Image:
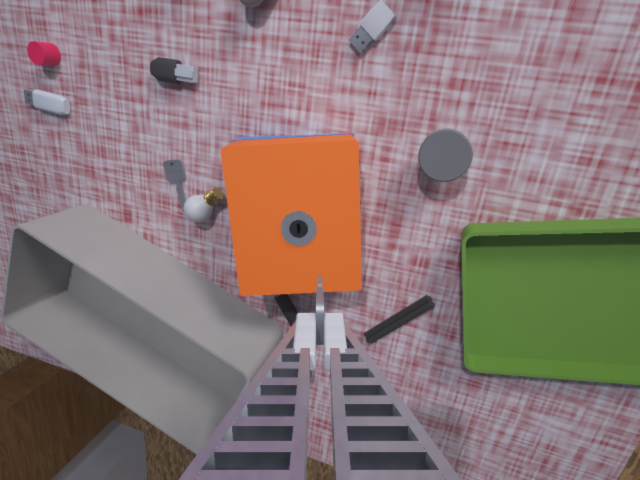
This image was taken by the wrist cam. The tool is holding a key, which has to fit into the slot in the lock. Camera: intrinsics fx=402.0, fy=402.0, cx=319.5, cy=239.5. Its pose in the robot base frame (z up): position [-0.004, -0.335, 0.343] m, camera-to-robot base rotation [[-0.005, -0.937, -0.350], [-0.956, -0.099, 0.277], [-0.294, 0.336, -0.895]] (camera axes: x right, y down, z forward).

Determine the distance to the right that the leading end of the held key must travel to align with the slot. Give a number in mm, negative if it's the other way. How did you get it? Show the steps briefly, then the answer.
Leading end at (319, 277), slot at (298, 228)
Gap along the axis ≈ 82.5 mm
Pushed straight in, it lands at (320, 226)
Its miss has a component of 21.3 px to the right
Scale that way ≈ 1.45 px/mm
Offset = 21.3 / 1.45 = 14.7 mm
=> -14.7

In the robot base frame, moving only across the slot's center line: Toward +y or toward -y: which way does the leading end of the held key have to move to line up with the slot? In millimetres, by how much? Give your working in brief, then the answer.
Move to the right ≈ -14.7 mm, along [-0.10, -0.95, -0.29]
Move away from the viewer ≈ 3.0 mm, along [-1.00, 0.09, 0.04]
y: -14.7 × -0.95 + 3.0 × 0.09 = 14.2 mm
=> +y, 14.2 mm

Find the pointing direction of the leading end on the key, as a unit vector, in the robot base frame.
[-0.03, 0.29, -0.96]

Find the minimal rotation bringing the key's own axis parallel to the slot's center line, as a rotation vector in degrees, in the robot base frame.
[0, -1, 0]

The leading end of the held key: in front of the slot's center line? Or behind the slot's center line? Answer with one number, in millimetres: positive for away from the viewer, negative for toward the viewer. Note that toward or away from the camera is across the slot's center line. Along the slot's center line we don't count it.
-3.0

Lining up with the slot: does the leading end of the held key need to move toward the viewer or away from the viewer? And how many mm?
Away, 3.0 mm

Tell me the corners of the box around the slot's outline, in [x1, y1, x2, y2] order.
[296, 223, 300, 234]

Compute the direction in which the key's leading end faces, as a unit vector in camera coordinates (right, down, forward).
[0.00, -0.33, 0.95]

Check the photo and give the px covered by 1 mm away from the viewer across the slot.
1.4

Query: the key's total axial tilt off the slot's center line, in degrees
1°
